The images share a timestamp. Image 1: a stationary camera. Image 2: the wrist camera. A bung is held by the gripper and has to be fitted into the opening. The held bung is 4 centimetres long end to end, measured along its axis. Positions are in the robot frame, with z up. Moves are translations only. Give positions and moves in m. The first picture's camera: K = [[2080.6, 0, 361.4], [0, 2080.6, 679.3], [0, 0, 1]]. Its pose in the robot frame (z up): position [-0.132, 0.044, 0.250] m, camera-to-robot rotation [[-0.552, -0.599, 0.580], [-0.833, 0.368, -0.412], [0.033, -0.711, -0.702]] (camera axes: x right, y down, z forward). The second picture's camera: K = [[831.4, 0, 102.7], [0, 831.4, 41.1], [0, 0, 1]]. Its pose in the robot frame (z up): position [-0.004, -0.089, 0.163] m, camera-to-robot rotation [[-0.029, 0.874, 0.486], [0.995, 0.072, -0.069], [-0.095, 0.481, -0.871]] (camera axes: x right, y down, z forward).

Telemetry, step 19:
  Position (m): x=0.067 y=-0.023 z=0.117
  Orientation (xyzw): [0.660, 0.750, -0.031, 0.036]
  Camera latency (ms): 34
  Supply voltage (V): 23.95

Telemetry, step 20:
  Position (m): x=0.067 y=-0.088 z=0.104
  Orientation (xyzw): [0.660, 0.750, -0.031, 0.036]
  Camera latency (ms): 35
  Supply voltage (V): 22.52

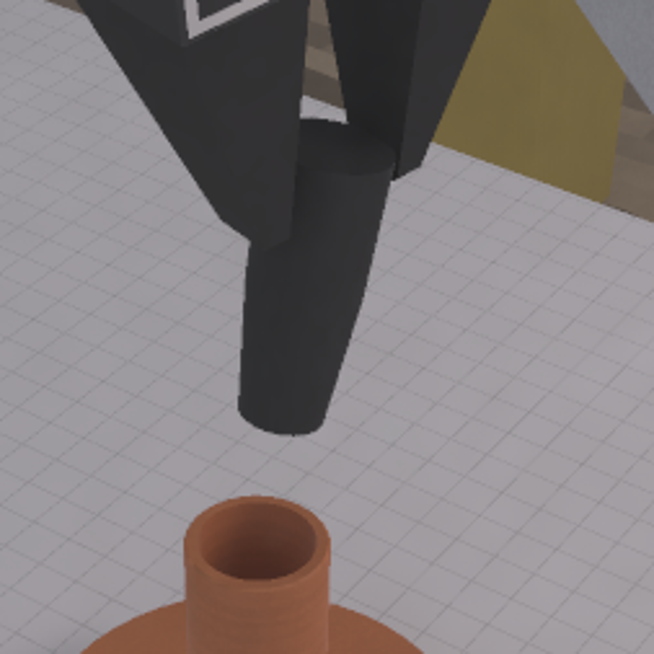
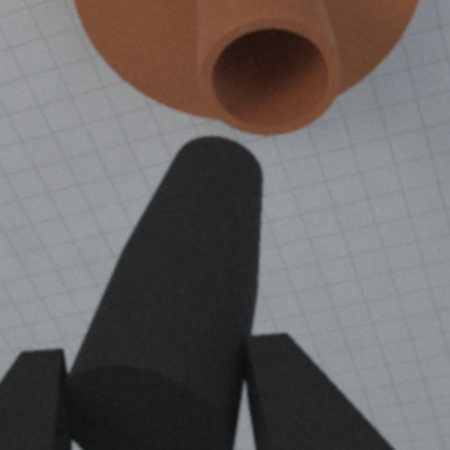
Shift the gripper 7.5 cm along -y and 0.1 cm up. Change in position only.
x=0.000 y=-0.075 z=0.001
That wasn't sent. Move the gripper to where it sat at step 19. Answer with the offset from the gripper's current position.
x=0.000 y=0.065 z=0.013
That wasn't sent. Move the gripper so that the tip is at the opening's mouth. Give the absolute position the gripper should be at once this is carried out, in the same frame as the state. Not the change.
x=0.061 y=-0.081 z=0.088
